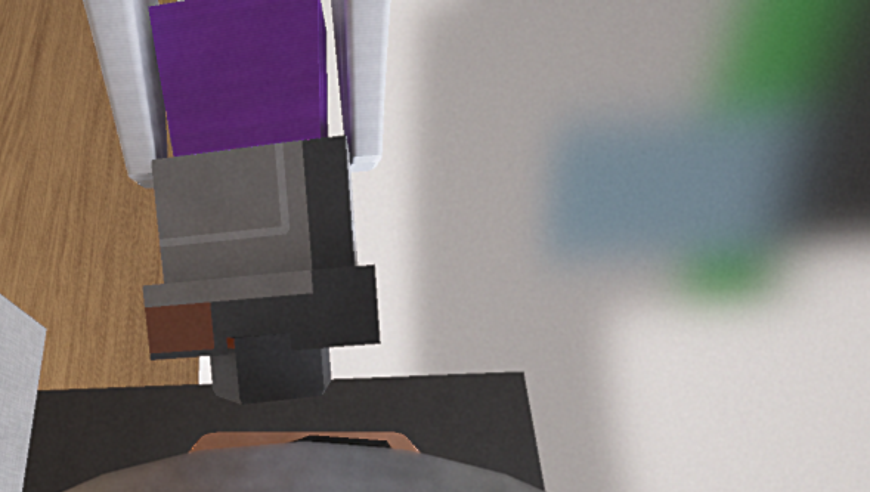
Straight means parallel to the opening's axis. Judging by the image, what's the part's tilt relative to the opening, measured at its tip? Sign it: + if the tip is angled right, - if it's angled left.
5°

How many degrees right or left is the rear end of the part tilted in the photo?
5° left.

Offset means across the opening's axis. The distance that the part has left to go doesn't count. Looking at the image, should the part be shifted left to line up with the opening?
No
